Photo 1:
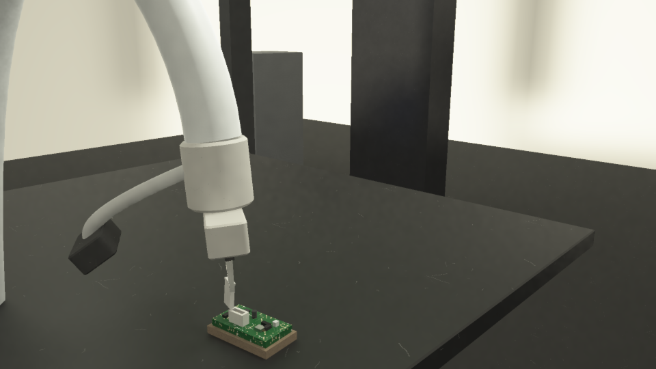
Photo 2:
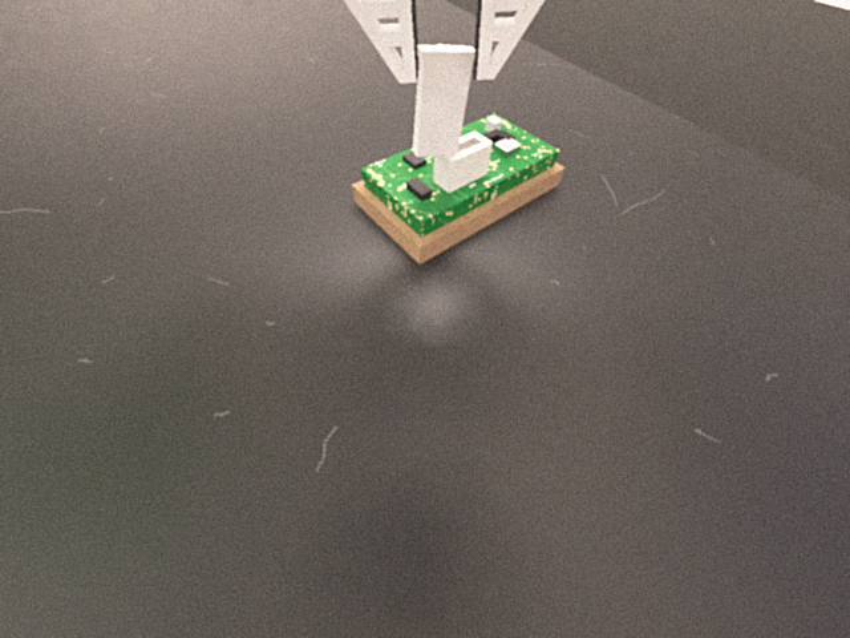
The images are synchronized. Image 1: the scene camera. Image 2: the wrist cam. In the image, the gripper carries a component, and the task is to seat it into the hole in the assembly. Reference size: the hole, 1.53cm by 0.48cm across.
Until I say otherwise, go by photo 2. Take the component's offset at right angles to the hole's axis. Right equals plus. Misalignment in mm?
-10.0 mm
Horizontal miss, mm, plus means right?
-10.0 mm
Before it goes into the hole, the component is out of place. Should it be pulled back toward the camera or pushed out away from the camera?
Pushed out
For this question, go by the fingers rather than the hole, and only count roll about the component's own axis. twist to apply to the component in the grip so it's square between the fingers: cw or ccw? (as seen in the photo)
cw
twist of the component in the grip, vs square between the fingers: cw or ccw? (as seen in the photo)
ccw
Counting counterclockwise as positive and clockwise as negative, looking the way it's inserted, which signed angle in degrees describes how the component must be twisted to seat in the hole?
20°
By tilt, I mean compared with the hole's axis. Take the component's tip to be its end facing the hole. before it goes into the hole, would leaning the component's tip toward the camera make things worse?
yes
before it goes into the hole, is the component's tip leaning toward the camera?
yes
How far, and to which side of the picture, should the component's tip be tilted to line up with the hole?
4° to the right
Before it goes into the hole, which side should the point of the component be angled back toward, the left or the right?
It should be angled back toward the right.
